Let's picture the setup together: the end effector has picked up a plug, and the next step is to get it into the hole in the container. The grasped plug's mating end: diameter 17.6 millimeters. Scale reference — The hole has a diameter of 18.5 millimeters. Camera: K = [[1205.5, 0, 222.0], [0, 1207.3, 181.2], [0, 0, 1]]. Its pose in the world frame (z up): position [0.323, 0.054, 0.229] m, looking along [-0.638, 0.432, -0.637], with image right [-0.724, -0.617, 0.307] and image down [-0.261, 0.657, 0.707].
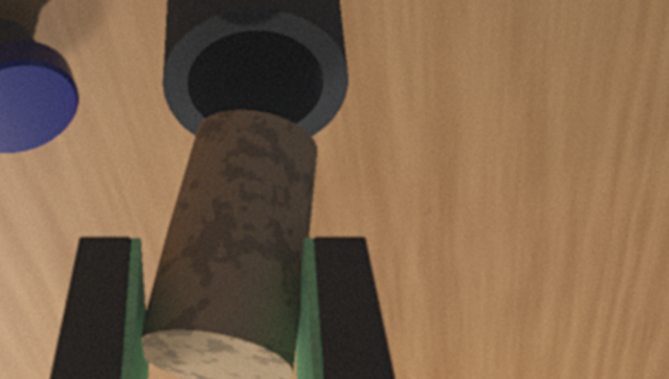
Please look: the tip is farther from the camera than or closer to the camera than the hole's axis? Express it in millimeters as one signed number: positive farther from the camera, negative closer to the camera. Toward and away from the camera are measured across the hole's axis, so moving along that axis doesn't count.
0.4
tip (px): [257, 143]
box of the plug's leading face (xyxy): [197, 110, 317, 173]
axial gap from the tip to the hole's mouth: 11.1 mm
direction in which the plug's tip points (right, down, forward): [0.18, -0.87, 0.46]

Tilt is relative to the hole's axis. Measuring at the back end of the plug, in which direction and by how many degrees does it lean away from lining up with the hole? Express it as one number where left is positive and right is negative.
+11°

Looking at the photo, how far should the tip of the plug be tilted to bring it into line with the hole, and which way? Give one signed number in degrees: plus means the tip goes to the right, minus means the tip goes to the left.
-11°

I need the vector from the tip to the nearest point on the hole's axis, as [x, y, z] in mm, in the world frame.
[0.3, -0.3, 0.0]
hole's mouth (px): [255, 84]

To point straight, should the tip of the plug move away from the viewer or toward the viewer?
away

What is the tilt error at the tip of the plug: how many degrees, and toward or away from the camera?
17° toward the camera

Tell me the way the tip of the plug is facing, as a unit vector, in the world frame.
[-0.19, -0.49, -0.85]
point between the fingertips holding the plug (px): [222, 300]
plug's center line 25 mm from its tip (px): [221, 322]

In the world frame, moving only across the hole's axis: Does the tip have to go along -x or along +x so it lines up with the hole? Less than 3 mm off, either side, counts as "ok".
ok
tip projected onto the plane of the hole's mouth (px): [255, 86]
